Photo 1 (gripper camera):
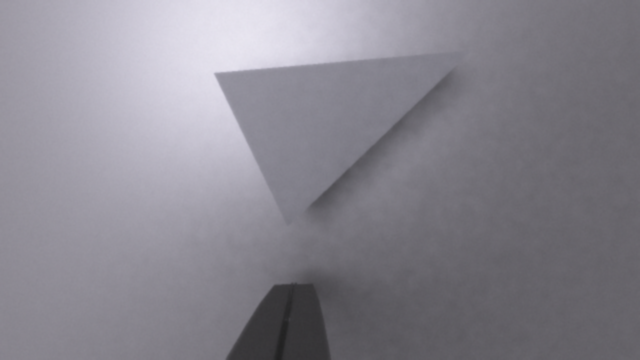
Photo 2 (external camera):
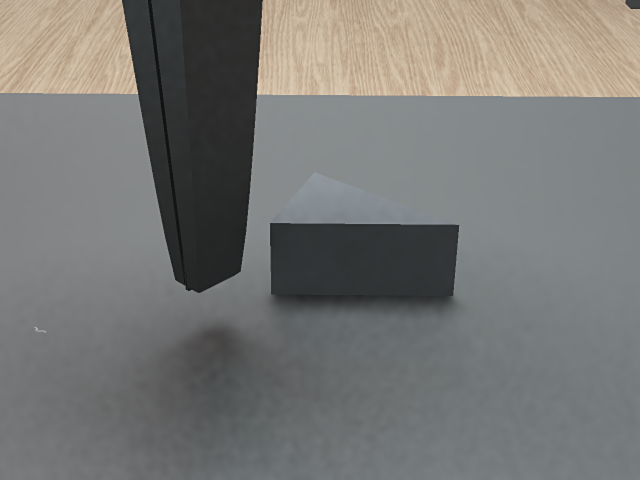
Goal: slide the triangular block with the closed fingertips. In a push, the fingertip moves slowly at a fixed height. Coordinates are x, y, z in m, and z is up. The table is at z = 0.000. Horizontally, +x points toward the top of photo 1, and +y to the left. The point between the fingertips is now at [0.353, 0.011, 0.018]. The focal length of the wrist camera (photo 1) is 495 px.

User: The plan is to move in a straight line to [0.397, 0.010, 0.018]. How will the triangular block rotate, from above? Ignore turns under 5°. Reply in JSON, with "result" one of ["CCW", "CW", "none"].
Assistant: {"result": "CW"}

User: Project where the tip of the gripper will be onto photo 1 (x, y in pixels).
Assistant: [298, 158]

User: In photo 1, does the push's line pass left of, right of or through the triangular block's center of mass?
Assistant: Left of it
